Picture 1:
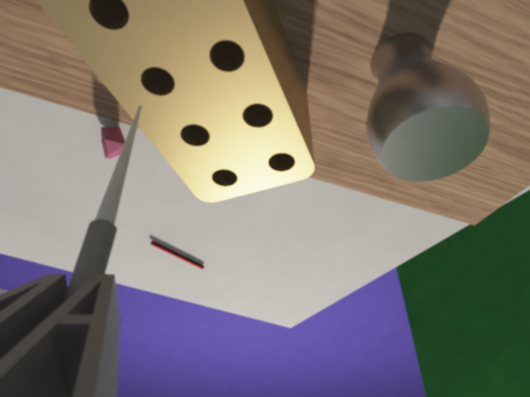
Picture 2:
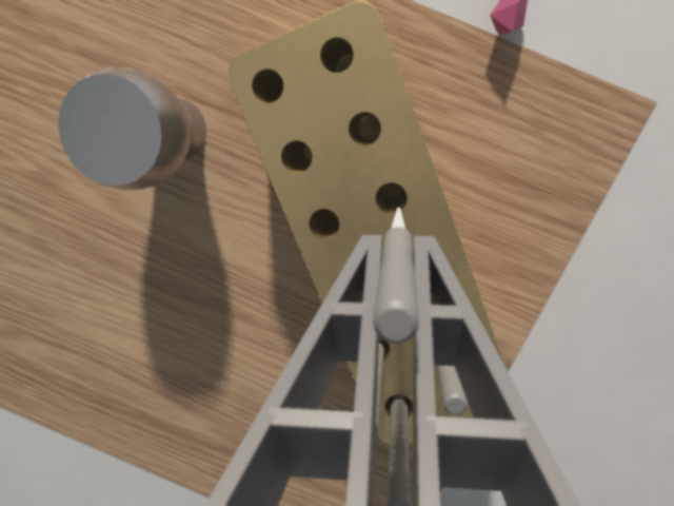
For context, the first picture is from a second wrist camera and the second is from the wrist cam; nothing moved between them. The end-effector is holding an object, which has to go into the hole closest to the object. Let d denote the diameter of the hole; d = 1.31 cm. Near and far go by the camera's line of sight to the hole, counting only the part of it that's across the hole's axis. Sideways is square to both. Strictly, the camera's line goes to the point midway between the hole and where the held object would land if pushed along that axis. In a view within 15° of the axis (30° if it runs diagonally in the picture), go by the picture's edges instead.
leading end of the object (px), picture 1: (140, 106)
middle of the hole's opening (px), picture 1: (157, 81)
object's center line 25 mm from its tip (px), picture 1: (125, 155)
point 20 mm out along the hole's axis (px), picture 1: (148, 114)
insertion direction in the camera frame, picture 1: [0.00, -0.77, 0.64]
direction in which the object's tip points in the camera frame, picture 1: [0.00, -0.77, 0.64]
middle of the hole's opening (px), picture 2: (391, 198)
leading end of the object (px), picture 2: (398, 209)
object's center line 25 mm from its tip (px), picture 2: (398, 221)
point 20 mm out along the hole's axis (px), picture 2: (390, 206)
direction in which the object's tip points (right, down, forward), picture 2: [0.12, -0.24, 0.96]
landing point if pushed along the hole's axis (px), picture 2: (398, 202)
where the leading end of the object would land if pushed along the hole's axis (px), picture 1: (148, 78)

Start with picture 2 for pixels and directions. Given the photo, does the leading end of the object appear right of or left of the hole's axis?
right

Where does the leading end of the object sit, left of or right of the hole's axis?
right

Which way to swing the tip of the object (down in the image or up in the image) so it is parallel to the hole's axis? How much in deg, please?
0.0°

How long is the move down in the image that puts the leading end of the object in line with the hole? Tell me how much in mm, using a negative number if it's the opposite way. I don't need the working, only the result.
-2

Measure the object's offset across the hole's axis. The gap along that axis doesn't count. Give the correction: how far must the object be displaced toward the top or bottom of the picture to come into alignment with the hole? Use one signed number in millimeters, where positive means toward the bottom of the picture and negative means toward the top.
-2 mm

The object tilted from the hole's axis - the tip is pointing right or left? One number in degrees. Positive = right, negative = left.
0.1

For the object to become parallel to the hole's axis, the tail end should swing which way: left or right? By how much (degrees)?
0.1° right
